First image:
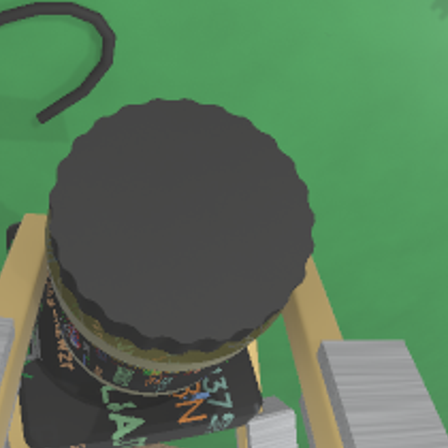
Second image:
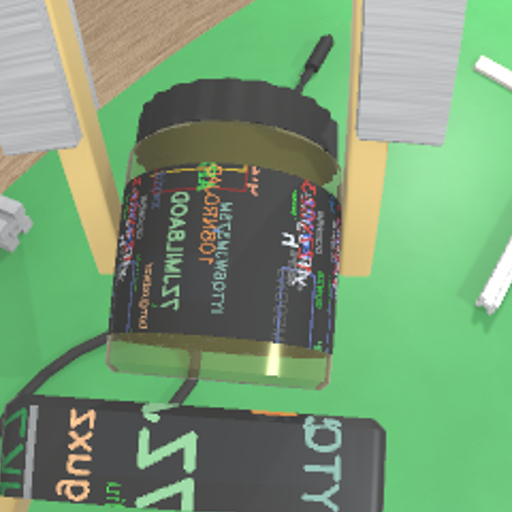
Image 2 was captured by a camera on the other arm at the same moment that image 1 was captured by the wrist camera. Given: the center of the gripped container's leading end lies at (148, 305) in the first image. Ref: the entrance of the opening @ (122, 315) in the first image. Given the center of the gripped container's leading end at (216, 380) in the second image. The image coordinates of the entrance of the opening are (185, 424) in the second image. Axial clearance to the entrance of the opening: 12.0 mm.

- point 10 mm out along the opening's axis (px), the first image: (123, 302)
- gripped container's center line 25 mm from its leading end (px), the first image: (157, 281)
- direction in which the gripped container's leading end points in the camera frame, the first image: [-0.18, 0.50, 0.85]
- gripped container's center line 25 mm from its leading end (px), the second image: (224, 288)
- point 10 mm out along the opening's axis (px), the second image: (187, 388)
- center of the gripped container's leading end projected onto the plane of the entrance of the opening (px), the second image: (214, 425)
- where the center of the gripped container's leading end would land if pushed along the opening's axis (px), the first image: (145, 320)
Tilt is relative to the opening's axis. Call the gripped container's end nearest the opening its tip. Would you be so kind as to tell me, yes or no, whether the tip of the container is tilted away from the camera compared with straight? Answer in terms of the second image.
Yes
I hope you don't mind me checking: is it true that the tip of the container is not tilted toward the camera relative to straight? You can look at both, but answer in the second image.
Yes
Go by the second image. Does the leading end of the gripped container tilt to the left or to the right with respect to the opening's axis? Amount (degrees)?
1 degree left
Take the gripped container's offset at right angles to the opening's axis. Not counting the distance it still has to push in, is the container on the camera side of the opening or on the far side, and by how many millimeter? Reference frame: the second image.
On the camera side, 2.7 mm.
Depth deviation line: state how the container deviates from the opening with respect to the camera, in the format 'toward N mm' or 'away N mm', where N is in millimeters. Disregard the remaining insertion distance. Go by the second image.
toward 2.7 mm
